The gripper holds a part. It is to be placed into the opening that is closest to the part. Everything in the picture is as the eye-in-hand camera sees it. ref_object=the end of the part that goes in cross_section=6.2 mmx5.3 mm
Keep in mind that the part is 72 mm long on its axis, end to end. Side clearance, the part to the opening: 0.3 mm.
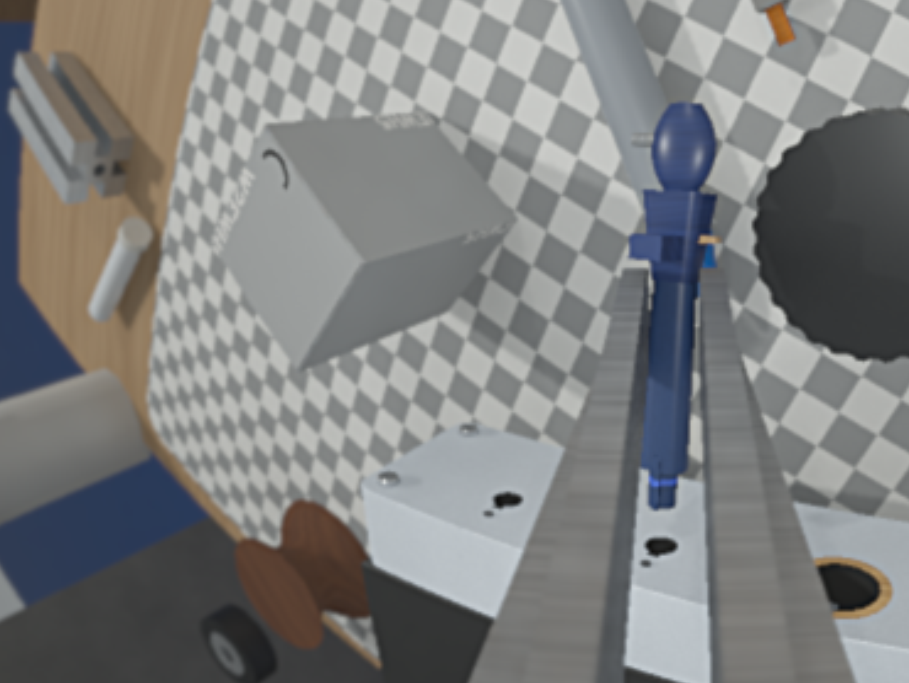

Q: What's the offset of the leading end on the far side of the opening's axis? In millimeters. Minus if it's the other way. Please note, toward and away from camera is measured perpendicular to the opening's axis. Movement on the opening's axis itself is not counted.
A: 1

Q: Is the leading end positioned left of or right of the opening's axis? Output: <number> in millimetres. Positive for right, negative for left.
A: 0

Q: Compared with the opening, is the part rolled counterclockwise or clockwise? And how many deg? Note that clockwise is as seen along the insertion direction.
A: Hard to tell from this view: probably between 15 degrees clockwise and 16 degrees counterclockwise. I'd look again from closer, or from another side.

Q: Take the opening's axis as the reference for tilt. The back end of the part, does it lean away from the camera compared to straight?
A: Yes

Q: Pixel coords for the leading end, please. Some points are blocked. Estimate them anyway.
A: [661, 505]

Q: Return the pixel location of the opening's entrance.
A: [661, 545]

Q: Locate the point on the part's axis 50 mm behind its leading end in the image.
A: [678, 229]

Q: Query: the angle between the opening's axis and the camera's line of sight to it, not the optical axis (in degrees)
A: 55 degrees

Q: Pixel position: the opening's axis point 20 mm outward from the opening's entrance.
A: [665, 452]

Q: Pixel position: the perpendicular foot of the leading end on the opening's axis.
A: [662, 507]

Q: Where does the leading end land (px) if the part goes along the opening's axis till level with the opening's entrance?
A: [659, 543]

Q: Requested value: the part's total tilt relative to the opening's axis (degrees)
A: 11 degrees
